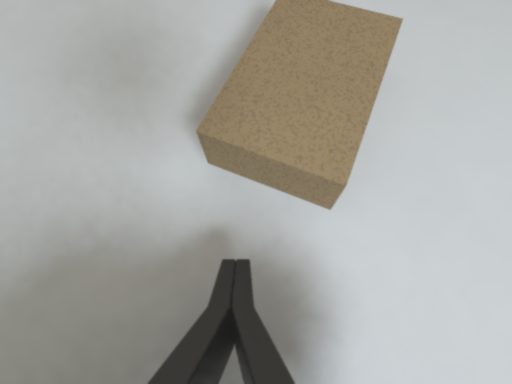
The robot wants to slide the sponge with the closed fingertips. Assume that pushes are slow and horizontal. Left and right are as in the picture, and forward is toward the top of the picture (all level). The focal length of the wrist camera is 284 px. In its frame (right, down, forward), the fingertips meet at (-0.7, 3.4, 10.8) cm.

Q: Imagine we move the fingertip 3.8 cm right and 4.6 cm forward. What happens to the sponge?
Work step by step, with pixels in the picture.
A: The push goes from (237, 280) to (325, 170).
In the picture, it goes mostly up.
The center of mass is at (304, 91). Projected to the push's height, it's at (305, 87).
The push's line passes right of the center of mass.
Pushing up, right of the center of mass, turns it counterclockwise.
Answer: It slides, and turns counterclockwise by about 10° (seen from above).
